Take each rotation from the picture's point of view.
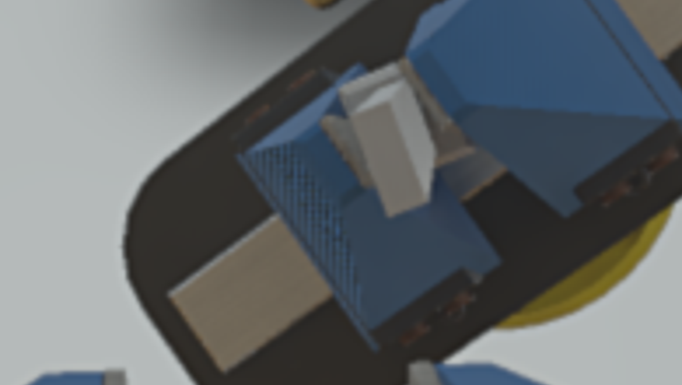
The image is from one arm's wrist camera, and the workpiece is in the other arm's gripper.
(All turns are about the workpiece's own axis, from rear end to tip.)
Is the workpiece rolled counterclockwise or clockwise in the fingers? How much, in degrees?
clockwise, 15°
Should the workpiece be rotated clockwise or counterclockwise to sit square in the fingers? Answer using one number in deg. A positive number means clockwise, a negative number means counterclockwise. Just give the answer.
-15
